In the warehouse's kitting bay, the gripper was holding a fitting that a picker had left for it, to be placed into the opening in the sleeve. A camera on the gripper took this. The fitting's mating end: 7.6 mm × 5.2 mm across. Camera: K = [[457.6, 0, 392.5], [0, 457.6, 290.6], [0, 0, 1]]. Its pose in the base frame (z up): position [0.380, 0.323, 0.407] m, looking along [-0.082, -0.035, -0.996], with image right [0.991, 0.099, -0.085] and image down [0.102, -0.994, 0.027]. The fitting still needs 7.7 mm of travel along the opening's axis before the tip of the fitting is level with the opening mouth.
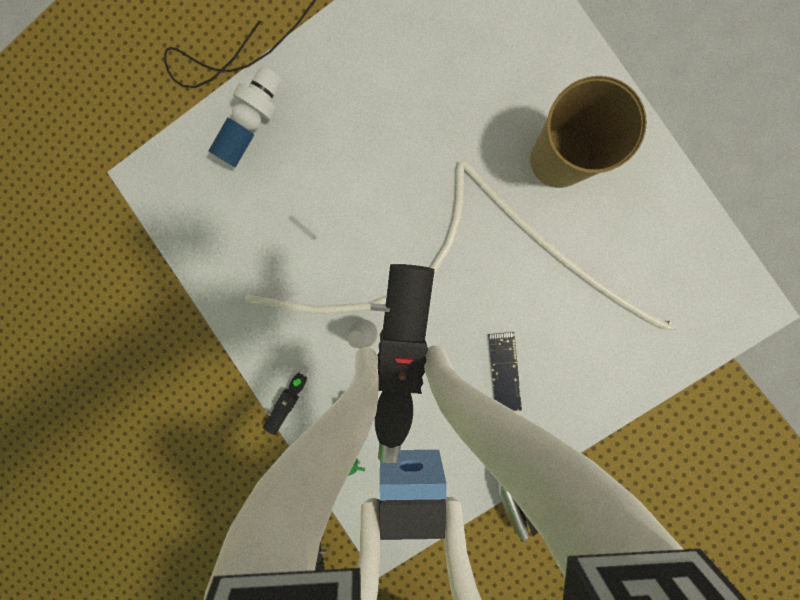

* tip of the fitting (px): (388, 458)
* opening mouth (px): (411, 465)
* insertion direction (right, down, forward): [0.00, 0.97, 0.23]
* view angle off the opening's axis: 56 degrees
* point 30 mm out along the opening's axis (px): (412, 389)
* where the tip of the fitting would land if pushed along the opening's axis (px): (388, 478)
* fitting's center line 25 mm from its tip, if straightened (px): (388, 391)
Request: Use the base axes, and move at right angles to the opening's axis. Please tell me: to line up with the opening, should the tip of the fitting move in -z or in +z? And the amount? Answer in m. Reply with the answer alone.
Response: 0.0075 m -z
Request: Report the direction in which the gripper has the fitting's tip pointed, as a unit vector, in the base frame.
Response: [-0.03, -0.98, -0.20]
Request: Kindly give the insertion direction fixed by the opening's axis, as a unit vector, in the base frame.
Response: [0.08, -0.97, -0.21]
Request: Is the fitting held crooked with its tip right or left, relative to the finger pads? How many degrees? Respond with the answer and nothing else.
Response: 7 degrees left
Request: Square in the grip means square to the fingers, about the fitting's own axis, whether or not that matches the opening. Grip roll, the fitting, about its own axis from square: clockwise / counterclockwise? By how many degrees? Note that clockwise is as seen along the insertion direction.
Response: 0 degrees
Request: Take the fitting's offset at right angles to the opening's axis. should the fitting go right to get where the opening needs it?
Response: yes
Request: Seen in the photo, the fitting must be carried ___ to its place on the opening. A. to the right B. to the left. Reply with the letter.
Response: A
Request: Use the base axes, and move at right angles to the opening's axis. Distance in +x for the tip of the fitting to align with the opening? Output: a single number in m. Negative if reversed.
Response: 0.0073
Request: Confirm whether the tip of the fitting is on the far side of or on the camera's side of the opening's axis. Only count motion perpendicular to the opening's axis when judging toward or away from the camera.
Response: camera's side
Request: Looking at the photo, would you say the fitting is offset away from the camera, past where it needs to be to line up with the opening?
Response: No
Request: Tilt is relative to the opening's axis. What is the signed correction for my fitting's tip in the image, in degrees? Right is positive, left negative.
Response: 6°
